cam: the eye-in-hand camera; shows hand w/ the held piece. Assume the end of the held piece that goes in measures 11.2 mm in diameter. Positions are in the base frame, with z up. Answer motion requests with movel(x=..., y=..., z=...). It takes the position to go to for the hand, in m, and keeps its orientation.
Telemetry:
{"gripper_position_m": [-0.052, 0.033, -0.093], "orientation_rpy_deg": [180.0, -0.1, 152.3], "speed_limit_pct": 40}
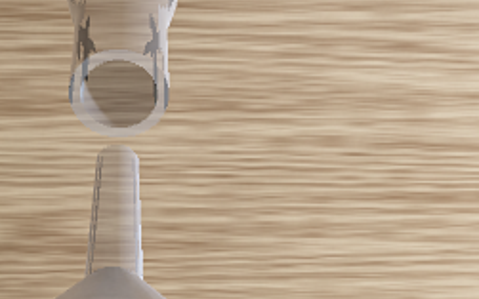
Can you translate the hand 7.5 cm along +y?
movel(x=-0.052, y=0.108, z=-0.093)

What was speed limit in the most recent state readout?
40%

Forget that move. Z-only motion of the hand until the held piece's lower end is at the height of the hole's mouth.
movel(x=-0.052, y=0.033, z=-0.115)
